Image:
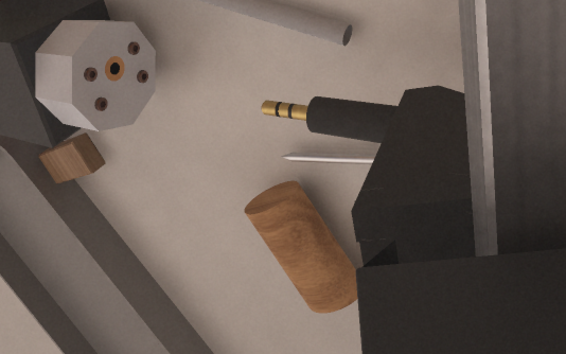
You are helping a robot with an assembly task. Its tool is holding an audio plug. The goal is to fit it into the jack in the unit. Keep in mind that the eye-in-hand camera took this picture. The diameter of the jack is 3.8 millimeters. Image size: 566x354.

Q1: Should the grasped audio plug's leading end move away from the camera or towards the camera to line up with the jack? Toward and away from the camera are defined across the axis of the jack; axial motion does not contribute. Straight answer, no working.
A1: away

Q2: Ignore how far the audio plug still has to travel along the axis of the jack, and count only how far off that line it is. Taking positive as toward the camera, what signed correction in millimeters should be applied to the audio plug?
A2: -3.8 mm

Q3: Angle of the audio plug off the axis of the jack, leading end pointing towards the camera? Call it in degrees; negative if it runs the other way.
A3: 0

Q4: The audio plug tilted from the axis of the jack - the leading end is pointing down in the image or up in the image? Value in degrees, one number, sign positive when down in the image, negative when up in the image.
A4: 0
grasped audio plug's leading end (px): [264, 107]
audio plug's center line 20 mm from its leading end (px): [339, 117]
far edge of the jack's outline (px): [119, 69]
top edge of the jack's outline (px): [115, 62]
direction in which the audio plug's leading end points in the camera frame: [-0.83, -0.06, 0.55]
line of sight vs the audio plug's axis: 56 degrees
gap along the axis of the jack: 58.0 mm
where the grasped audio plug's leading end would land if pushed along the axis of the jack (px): [102, 83]
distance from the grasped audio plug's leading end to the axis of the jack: 6.2 mm
